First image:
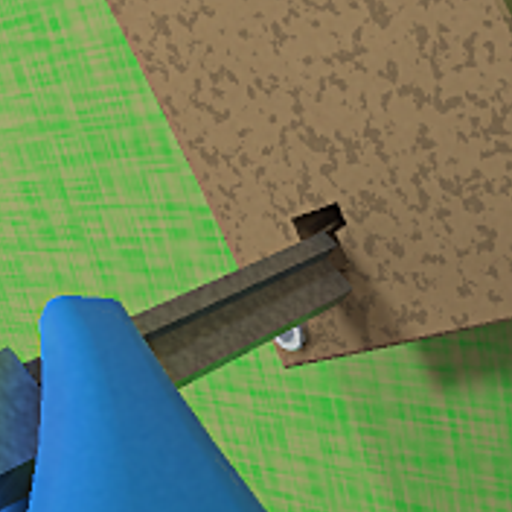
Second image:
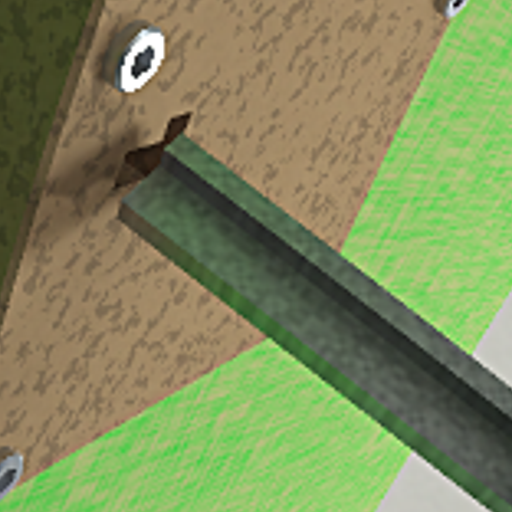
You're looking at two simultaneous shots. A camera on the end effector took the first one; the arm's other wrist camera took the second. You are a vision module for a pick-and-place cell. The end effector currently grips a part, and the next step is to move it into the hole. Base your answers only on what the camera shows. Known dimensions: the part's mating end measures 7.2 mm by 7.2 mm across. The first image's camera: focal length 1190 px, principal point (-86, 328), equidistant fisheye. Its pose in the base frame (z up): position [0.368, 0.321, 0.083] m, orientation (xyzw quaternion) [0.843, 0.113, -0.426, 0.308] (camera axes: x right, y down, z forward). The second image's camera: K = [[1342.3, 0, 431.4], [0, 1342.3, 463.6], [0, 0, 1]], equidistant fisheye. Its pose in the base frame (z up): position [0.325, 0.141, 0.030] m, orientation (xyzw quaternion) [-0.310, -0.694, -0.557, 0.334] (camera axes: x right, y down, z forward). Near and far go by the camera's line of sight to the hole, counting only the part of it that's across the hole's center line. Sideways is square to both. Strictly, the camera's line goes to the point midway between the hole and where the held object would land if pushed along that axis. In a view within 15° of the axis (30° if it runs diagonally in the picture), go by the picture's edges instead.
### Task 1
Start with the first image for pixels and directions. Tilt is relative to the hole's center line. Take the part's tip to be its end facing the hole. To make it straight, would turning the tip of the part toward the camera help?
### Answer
Yes

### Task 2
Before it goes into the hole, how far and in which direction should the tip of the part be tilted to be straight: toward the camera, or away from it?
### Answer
9° toward the camera

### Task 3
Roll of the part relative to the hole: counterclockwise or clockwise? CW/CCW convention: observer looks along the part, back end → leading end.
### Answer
counterclockwise

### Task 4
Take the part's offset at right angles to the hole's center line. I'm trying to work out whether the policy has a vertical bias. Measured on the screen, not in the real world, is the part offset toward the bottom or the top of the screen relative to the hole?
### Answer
Bottom
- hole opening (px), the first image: (327, 241)
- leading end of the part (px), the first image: (327, 273)
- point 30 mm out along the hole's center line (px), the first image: (160, 350)
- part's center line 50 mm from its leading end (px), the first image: (33, 416)
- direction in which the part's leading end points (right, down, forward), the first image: [0.77, -0.29, 0.57]
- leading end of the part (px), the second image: (146, 183)
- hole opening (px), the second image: (149, 161)
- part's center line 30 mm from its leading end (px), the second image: (436, 408)
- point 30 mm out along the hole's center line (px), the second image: (438, 355)
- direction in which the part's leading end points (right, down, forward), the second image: [-0.79, -0.62, -0.02]
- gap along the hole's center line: 2.3 mm
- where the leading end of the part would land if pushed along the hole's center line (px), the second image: (126, 169)
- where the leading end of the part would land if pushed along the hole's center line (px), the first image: (338, 265)
